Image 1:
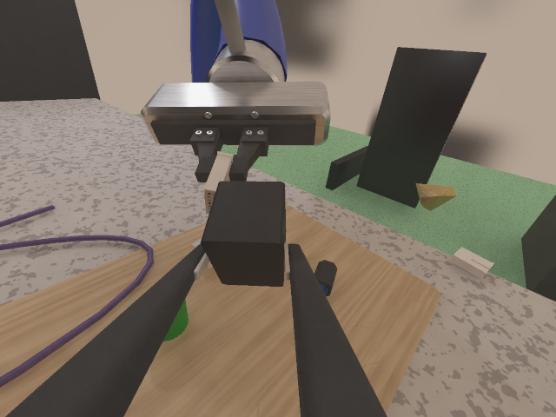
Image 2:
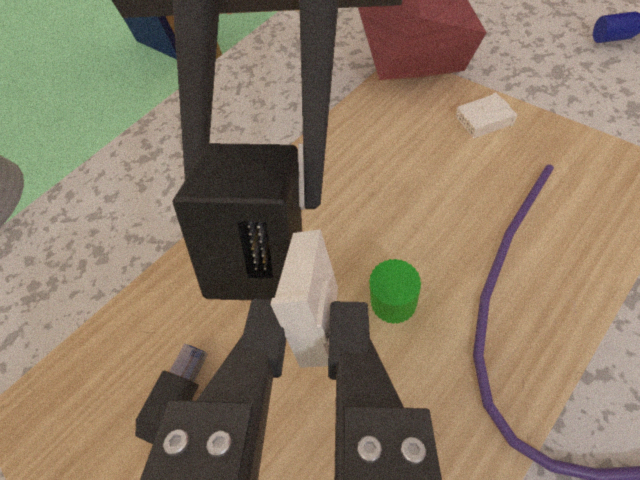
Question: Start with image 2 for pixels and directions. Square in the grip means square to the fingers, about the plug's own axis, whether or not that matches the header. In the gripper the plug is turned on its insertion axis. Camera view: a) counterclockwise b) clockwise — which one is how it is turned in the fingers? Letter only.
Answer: a

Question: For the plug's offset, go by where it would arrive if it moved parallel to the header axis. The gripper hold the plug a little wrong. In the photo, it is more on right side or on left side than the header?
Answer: Right side

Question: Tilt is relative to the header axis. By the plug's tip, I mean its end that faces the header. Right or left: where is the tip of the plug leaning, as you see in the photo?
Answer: right

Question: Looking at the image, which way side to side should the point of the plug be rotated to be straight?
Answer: Left

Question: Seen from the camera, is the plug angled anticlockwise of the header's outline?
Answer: Yes

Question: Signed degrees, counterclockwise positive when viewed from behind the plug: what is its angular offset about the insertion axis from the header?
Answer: +14

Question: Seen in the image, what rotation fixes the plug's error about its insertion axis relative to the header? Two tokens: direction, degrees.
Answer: clockwise 14

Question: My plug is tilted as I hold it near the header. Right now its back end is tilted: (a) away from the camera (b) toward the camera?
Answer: b

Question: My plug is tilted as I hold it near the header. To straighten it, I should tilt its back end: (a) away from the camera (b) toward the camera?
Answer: a

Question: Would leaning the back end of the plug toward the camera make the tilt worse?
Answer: Yes
